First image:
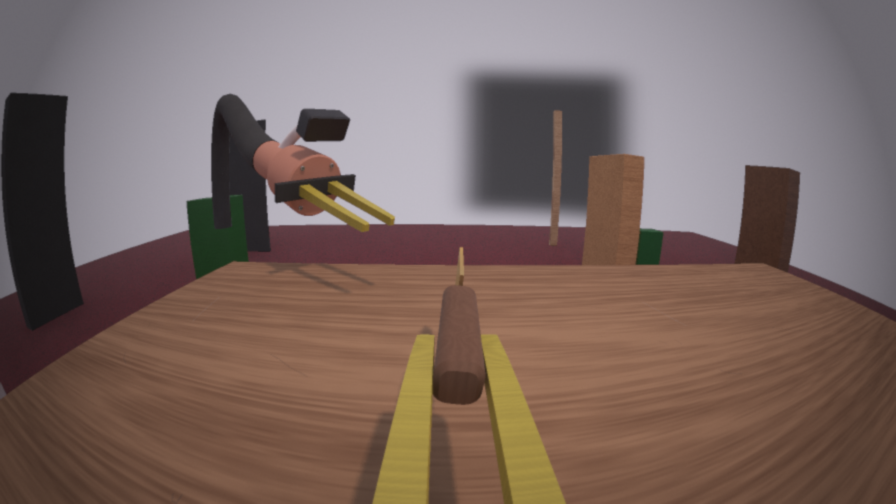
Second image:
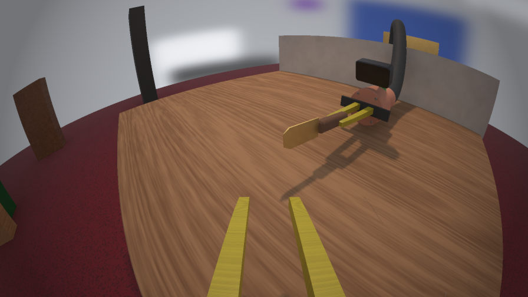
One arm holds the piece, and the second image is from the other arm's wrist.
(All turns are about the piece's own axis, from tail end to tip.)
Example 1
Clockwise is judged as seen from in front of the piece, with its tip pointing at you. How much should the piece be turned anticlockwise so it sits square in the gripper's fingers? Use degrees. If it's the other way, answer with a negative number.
-6

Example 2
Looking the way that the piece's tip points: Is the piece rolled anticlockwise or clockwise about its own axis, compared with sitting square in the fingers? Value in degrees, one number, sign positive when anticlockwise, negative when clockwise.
-6

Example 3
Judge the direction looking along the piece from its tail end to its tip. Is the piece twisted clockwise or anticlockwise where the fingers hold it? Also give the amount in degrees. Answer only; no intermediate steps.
Clockwise, 6°

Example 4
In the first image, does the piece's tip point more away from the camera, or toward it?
Away

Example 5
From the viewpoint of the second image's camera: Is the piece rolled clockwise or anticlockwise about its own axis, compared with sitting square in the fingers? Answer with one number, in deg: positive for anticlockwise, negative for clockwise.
6
